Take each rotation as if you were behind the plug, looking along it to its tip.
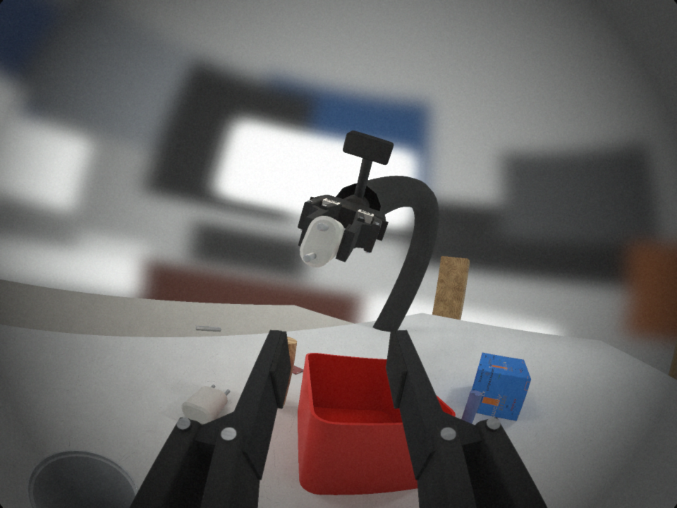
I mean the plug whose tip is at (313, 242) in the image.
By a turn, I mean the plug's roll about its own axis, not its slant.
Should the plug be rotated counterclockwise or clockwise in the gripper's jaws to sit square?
Clockwise
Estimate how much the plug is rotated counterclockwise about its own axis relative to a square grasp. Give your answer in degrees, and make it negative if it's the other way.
+4.8
